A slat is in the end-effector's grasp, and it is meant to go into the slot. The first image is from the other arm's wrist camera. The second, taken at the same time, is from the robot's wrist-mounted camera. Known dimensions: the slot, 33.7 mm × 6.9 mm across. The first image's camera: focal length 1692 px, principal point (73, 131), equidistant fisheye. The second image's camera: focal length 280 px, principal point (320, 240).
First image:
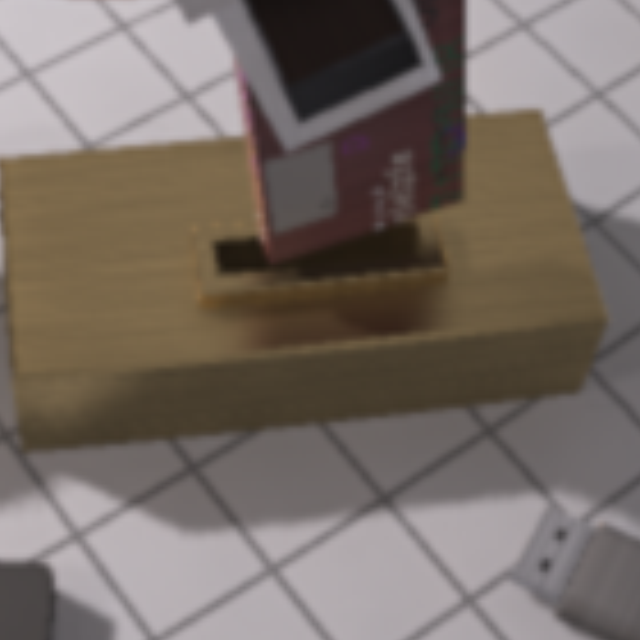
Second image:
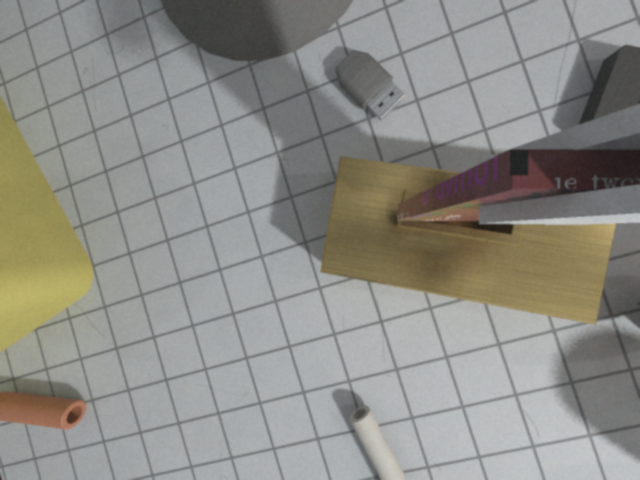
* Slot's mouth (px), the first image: (319, 247)
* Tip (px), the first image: (362, 219)
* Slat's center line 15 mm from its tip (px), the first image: (359, 164)
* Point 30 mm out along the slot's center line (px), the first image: (333, 128)
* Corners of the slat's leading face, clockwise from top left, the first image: (260, 237), (451, 175), (463, 201), (271, 264)
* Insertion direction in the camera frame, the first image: [0.05, 0.64, 0.77]
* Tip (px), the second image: (447, 212)
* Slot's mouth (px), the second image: (461, 216)
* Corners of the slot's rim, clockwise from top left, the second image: (413, 199), (515, 214), (511, 234), (409, 218)
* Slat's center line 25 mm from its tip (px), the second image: (495, 201)
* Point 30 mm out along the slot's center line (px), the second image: (507, 206)
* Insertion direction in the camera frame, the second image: [0.14, -0.01, 0.99]
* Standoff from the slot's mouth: 6.2 mm
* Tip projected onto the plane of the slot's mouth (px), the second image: (441, 214)
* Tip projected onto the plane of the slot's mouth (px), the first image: (359, 242)
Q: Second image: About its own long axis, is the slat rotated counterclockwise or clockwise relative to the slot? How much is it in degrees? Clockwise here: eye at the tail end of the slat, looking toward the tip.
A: 10 degrees counterclockwise
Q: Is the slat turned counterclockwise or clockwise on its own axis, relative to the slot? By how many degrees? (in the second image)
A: 10 degrees counterclockwise
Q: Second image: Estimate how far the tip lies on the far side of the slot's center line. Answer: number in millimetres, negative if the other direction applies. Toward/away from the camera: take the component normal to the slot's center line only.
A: -6.1
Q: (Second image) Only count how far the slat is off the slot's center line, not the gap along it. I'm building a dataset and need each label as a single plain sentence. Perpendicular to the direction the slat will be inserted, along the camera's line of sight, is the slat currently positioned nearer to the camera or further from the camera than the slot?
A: It is positioned nearer to the camera.
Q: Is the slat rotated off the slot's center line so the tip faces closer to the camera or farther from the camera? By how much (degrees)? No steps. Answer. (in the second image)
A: 8 degrees closer
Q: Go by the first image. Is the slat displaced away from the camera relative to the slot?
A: Yes
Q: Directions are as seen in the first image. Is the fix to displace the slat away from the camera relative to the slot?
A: No
